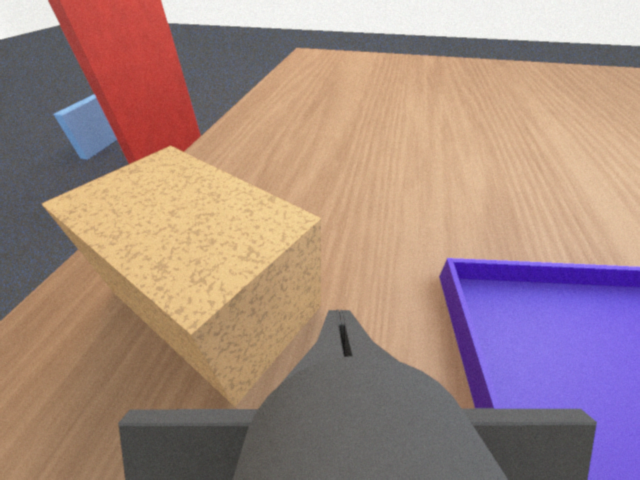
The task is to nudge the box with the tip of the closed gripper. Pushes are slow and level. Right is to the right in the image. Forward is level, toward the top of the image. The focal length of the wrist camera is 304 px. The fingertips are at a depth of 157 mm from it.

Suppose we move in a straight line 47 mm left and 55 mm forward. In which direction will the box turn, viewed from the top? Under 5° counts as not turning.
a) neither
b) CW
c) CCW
c

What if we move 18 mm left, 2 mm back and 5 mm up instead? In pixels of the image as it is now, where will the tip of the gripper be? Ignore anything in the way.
(304, 324)

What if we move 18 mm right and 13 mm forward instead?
(369, 303)
